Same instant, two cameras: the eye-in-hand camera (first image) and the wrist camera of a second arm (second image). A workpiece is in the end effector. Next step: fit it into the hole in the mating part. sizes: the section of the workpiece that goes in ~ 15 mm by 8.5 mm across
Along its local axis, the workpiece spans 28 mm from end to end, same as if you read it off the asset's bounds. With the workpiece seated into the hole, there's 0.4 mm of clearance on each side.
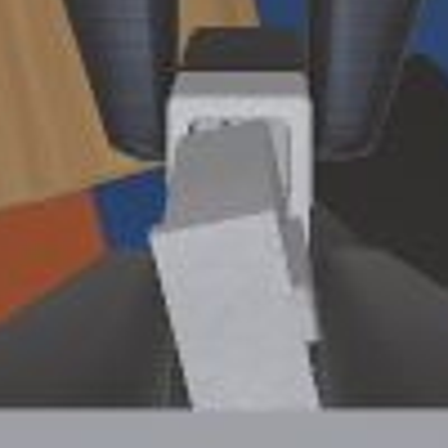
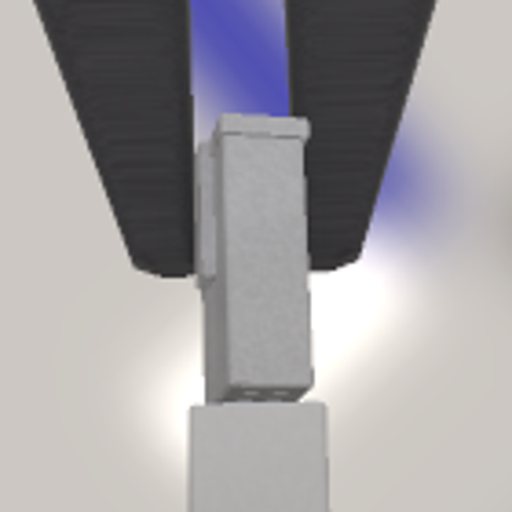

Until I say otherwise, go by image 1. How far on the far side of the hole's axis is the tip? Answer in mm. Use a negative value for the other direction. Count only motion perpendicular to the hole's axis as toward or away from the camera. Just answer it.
0
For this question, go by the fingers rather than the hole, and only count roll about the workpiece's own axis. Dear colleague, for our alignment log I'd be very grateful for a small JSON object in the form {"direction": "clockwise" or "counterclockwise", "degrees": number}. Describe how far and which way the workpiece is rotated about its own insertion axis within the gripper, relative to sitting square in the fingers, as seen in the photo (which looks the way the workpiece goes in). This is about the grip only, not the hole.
{"direction": "counterclockwise", "degrees": 12}
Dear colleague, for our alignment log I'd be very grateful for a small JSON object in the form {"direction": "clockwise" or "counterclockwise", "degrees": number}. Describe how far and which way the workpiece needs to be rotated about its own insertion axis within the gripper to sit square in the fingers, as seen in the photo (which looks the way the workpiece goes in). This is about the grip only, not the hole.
{"direction": "clockwise", "degrees": 12}
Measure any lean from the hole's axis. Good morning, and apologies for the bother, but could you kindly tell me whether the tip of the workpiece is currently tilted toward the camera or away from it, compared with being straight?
Toward
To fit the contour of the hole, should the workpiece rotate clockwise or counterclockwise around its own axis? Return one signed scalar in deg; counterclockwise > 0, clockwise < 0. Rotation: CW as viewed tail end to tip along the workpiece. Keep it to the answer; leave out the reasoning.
-12
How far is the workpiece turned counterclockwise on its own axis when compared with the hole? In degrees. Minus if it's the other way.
+12
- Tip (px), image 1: (239, 204)
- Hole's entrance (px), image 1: (239, 200)
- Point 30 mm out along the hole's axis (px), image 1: (232, 319)
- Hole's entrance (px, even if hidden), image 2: (257, 418)
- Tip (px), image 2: (257, 403)
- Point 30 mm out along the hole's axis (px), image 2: (251, 140)
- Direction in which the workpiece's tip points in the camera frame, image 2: [0.03, 0.97, -0.24]
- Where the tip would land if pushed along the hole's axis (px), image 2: (257, 417)
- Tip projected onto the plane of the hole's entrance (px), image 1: (239, 199)
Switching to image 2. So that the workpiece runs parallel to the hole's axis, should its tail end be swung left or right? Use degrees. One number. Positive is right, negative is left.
+1
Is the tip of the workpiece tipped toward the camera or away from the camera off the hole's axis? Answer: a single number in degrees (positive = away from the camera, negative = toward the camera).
-2
